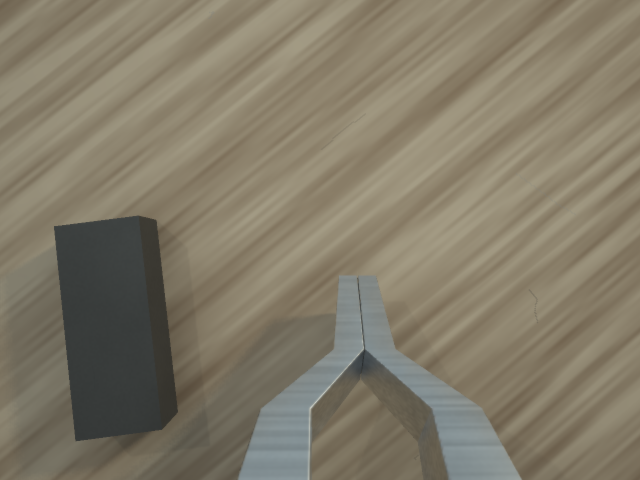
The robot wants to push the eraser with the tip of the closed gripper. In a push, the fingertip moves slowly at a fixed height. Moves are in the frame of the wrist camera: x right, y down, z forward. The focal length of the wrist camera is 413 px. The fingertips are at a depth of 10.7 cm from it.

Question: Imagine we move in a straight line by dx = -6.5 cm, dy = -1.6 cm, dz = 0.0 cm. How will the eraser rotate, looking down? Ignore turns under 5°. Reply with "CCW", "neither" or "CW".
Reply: CCW

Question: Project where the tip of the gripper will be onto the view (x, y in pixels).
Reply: [105, 229]

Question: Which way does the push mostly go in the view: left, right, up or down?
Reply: left

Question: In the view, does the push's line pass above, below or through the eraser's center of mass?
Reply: Above it
